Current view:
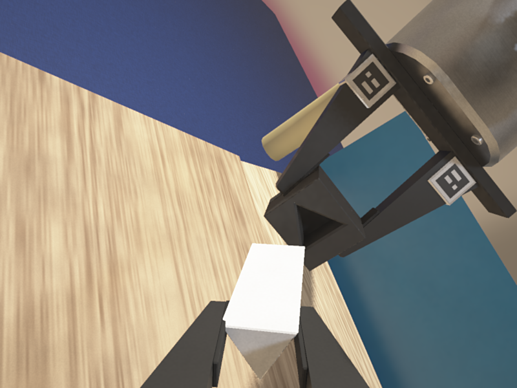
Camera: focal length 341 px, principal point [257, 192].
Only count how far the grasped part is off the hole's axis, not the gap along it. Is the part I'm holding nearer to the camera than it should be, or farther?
It's farther than it should be.

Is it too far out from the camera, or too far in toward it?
Too far out from the camera, 10.7 mm.

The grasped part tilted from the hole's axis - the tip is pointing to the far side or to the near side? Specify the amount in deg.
Far side, 1°

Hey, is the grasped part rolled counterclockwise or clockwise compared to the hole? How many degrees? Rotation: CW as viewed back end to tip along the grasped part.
Counterclockwise, 22°

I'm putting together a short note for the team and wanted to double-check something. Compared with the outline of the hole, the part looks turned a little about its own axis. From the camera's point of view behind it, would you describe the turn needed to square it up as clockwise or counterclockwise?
Clockwise

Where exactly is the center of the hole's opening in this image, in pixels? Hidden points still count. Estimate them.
[313, 227]

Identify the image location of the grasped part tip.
[278, 257]

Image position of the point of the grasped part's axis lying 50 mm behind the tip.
[260, 342]

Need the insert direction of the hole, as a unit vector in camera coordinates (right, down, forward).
[0.17, -0.33, 0.93]

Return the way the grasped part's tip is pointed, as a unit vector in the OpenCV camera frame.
[0.16, -0.32, 0.93]

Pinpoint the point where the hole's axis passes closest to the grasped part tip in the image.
[313, 240]

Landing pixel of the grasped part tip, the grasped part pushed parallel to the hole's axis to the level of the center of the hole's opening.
[281, 243]

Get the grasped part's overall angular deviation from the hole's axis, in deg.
1°
